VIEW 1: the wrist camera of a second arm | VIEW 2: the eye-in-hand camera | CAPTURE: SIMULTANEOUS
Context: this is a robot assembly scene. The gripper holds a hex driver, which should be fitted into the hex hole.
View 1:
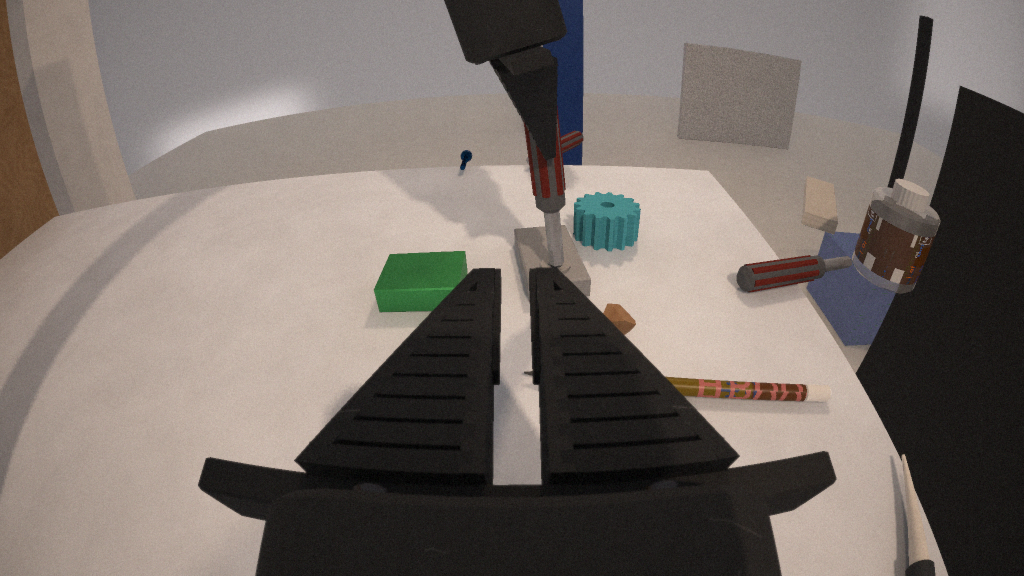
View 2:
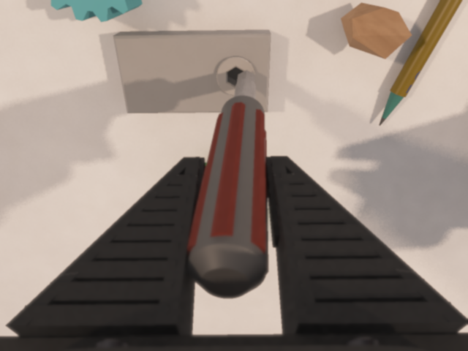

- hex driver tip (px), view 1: [556, 263]
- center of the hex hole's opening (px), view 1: [555, 263]
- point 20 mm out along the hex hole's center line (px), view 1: [555, 231]
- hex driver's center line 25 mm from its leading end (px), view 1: [552, 221]
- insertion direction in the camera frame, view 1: [0.04, 0.82, 0.57]
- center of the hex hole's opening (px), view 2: [235, 77]
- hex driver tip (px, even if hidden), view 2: [246, 78]
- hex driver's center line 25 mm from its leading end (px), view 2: [244, 104]
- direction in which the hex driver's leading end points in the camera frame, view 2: [0.07, -0.59, 0.80]
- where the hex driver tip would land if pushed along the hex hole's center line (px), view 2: [246, 77]
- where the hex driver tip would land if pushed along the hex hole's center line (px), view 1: [556, 267]

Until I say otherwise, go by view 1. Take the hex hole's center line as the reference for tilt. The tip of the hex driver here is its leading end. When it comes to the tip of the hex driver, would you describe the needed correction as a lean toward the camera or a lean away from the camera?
Away

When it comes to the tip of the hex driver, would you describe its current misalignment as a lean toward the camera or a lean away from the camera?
Toward

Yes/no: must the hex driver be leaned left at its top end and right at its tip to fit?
no

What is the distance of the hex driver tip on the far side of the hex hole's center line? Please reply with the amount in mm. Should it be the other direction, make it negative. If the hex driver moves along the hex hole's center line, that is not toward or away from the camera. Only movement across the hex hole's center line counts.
-4.5

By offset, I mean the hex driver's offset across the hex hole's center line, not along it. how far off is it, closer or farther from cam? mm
closer, 4.5 mm
